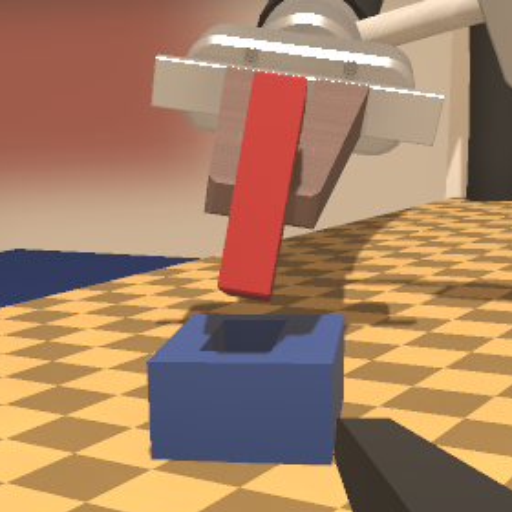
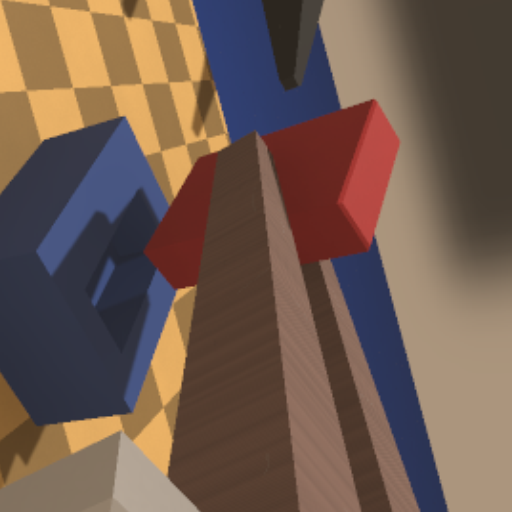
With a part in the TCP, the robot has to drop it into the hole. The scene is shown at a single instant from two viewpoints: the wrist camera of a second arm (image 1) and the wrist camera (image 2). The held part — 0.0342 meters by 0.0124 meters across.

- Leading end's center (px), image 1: [245, 296]
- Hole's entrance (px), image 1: [245, 334]
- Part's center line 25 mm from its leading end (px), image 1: [263, 196]
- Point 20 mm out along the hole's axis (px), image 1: [244, 259]
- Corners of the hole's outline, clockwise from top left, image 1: [224, 319], [287, 319], [271, 351], [198, 351]
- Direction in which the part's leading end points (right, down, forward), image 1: [-0.16, 0.98, 0.11]
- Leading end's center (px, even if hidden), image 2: [185, 220]
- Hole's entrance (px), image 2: [130, 265]
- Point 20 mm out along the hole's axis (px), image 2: [207, 248]
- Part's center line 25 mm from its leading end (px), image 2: [269, 197]
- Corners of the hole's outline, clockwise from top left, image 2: [137, 188], [166, 245], [121, 353], [84, 289]
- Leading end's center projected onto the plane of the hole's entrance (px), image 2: [140, 231]
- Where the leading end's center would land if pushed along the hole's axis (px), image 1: [246, 344]
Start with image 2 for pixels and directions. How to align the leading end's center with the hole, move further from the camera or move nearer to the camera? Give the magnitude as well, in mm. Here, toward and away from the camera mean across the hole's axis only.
Nearer, 9.0 mm
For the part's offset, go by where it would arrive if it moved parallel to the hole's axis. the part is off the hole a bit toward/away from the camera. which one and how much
away, 9.0 mm
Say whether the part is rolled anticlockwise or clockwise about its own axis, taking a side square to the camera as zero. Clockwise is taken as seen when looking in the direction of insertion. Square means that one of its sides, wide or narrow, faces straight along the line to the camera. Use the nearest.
Anticlockwise
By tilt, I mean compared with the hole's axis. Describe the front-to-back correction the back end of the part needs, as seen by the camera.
Leaning away from the camera
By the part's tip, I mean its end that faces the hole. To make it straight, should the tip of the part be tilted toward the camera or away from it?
The tip should be tilted 16° toward the camera.
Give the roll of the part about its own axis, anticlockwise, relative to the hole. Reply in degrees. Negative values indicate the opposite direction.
+5
